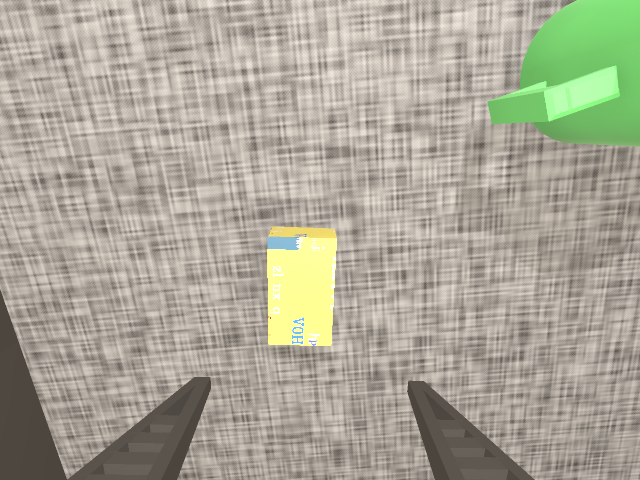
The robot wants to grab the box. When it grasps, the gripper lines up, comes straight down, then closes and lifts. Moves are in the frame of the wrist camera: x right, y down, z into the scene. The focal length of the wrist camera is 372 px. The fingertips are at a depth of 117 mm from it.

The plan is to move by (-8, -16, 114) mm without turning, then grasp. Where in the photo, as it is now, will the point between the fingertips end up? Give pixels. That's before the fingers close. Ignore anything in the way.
(302, 287)

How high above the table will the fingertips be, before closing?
13 mm

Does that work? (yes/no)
yes
